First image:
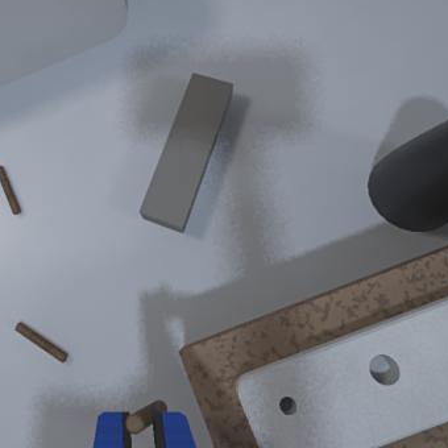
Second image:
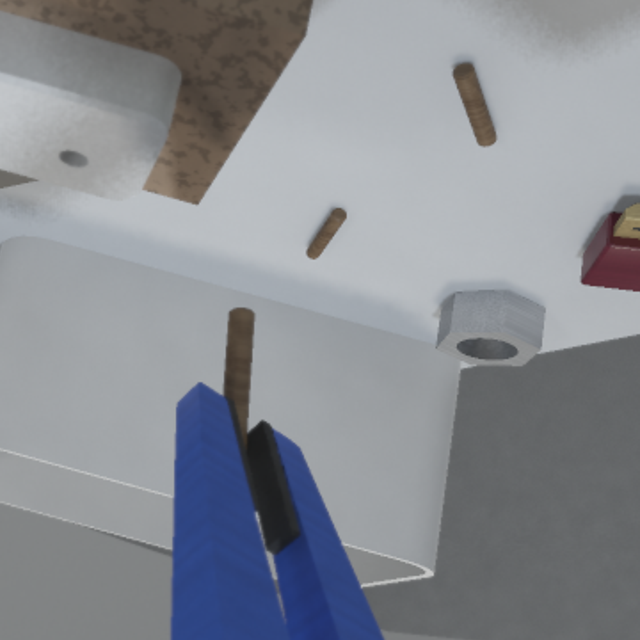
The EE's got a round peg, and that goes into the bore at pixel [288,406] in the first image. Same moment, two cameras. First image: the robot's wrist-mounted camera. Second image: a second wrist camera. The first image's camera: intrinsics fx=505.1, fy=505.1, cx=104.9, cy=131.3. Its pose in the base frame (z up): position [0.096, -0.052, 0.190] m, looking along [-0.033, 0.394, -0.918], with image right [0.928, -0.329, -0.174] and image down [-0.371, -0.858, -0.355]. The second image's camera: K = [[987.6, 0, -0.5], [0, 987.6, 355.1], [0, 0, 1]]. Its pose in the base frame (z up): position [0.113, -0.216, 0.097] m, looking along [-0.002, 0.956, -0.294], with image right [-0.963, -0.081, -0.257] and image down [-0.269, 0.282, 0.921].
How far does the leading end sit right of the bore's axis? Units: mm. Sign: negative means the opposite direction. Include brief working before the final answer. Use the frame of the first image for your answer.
Leading end at [160, 408], bore at [288, 406]
Gap along the axis ≈ 11.6 mm
Pushed straight in, it lands at [163, 402]
Its miss has a component of 125.0 px left
Scale that way ≈ 3.54 px/mm
Offset = 125.0 / 3.54 = 35.3 mm
So: -35.3
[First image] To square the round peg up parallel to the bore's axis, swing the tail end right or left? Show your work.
Leading end at [160, 408]
20 mm back along its center line: [141, 419]
If it were straight, that would be at [153, 420]
The difference has a component of 12.6 px left
At about 4.19 px/mm, that's 12.6 / 4.19 = 3.0 mm
Its tail end leans asin(3.0 / 20) = 9° that way, so its leading end points right
So: Right
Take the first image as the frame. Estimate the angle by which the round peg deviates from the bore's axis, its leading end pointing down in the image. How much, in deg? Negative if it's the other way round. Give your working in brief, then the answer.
Leading end at [160, 408]
20 mm back along its center line: [141, 419]
If it were straight, that would be at [153, 420]
The difference has a component of 0.4 px up in the image
At about 4.78 px/mm, that's 0.4 / 4.78 = 0.1 mm
Its tail end leans asin(0.1 / 20) = 0° that way
So: 0
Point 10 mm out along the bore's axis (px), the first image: [294, 411]
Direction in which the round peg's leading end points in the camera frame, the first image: [0.32, 0.35, 0.88]
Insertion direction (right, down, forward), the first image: [0.17, 0.36, 0.92]
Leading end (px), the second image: [242, 310]
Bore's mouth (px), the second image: [73, 159]
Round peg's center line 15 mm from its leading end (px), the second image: [235, 400]
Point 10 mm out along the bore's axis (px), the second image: [57, 216]
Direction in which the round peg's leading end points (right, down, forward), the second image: [0.12, -0.96, 0.24]
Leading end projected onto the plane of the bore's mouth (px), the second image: [254, 247]
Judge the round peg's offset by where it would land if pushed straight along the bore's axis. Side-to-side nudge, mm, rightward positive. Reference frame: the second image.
-31.3 mm
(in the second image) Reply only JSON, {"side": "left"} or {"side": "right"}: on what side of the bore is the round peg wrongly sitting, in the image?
{"side": "right"}
